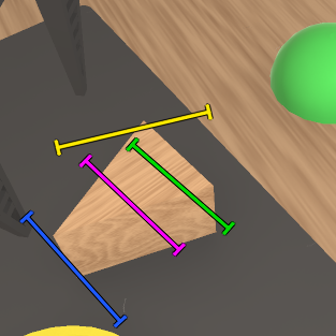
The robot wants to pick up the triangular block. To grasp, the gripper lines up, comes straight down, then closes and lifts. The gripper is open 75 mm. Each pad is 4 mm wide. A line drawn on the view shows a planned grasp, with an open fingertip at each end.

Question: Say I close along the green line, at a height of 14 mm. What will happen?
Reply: It's held firmly, and lifts cleanly.
